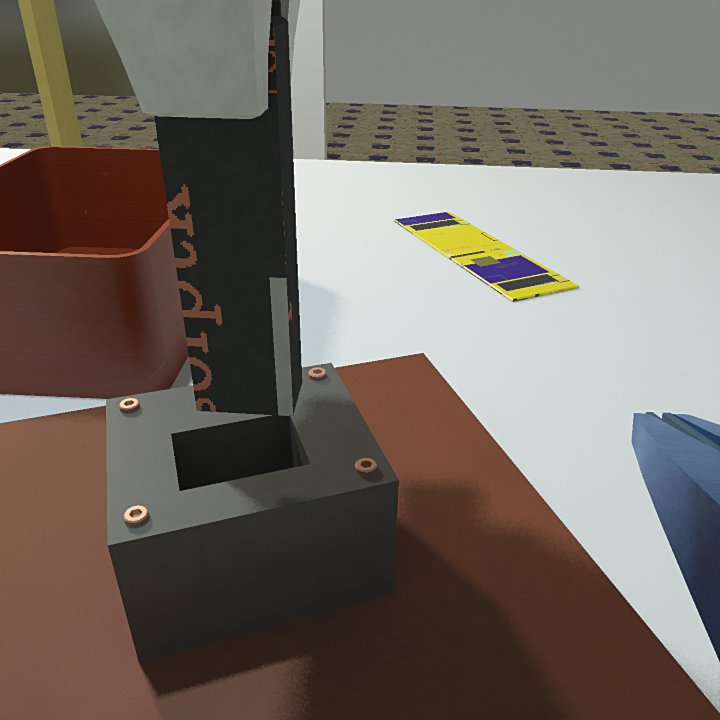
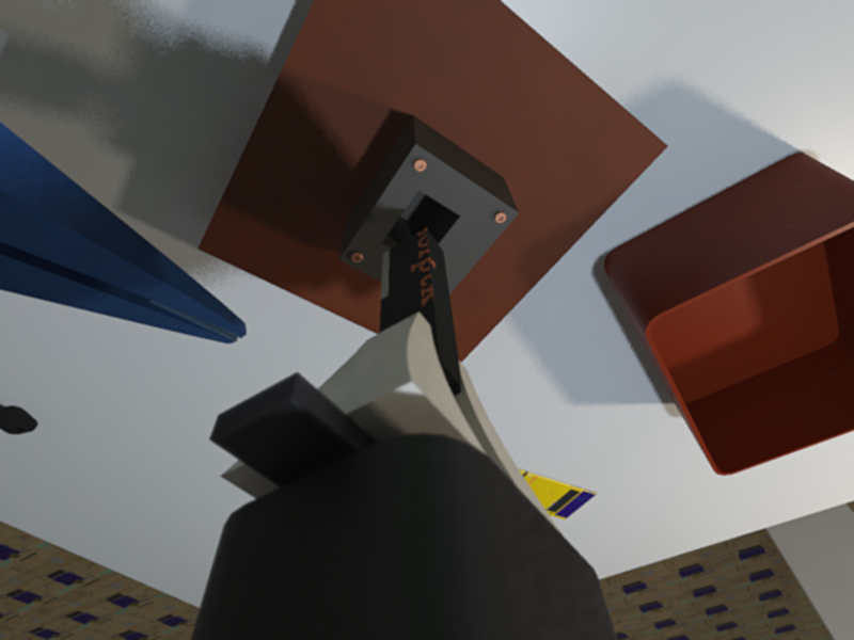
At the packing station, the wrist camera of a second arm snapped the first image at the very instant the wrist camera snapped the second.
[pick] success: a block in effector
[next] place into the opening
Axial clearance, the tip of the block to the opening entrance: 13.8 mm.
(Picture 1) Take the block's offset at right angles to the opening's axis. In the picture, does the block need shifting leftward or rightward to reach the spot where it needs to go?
It needs shifting leftward.
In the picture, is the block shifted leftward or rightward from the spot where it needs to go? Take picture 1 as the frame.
It's shifted rightward.
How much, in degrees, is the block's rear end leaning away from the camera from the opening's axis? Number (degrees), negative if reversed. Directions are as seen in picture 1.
0.0
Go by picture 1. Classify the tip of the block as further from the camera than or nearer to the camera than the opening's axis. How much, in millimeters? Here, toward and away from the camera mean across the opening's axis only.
1.1 mm nearer
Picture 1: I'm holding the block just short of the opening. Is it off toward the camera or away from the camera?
It's off toward the camera.
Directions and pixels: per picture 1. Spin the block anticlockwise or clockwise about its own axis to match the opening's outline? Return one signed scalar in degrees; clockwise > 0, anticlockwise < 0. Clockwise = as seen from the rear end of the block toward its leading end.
-23.1
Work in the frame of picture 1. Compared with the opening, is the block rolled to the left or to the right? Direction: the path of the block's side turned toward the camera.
left
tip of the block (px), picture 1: [251, 398]
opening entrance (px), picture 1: [238, 448]
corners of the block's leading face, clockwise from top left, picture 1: [215, 382], [298, 387], [290, 416], [201, 411]
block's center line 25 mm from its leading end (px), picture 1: [242, 292]
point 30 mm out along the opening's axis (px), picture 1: [226, 331]
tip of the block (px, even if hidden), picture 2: [413, 251]
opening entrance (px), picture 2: [420, 229]
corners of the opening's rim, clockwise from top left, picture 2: [418, 189], [460, 216], [421, 265], [381, 243]
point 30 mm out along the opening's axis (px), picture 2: [423, 268]
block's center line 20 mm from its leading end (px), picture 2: [414, 279]
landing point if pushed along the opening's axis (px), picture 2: [412, 234]
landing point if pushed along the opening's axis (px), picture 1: [256, 449]
